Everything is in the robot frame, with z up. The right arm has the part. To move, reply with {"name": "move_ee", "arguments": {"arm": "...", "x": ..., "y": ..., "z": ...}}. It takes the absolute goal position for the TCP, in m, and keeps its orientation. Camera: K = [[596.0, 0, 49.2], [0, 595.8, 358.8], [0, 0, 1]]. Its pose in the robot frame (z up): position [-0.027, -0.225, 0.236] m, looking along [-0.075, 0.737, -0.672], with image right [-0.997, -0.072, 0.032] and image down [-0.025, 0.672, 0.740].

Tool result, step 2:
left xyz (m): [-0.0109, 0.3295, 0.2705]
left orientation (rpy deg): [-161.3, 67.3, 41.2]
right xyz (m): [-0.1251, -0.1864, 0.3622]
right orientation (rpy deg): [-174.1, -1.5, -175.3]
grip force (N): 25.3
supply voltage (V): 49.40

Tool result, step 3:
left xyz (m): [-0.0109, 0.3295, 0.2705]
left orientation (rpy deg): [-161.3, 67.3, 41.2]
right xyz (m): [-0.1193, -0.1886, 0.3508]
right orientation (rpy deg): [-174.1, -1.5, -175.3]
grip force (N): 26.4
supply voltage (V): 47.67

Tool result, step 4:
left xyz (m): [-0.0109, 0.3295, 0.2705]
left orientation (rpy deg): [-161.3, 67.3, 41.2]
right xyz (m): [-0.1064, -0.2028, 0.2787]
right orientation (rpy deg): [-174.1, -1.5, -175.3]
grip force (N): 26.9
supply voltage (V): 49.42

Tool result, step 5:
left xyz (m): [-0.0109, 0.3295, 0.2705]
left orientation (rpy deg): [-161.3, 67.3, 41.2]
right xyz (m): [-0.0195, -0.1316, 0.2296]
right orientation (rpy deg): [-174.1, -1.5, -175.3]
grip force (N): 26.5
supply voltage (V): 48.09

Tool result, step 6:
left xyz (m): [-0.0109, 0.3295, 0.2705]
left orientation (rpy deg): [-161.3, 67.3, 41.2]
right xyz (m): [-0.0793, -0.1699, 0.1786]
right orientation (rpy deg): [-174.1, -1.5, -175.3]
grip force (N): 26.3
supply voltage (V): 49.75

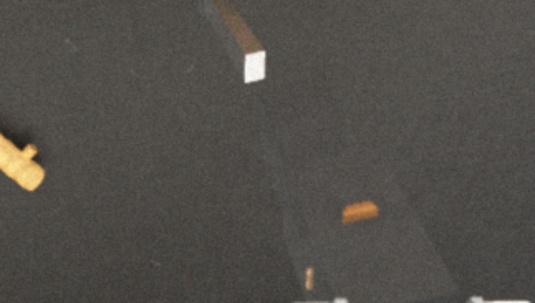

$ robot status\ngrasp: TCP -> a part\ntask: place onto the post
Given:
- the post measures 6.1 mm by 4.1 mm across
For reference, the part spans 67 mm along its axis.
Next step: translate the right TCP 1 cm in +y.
{"name": "move_ee", "arguments": {"arm": "right", "x": -0.0793, "y": -0.1599, "z": 0.1786}}
